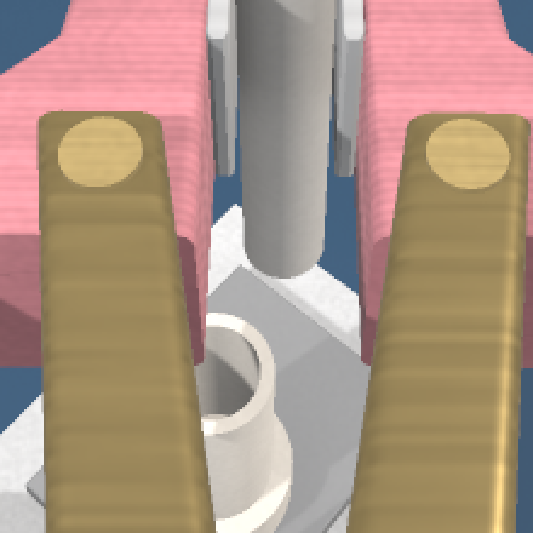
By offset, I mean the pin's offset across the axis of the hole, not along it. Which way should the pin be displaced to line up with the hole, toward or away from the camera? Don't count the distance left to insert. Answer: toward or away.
toward

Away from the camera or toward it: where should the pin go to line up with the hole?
Toward it

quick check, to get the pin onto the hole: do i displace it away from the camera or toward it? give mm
toward the camera, 7.2 mm

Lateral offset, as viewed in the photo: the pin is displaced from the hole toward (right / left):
Right

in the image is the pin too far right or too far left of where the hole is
too far right
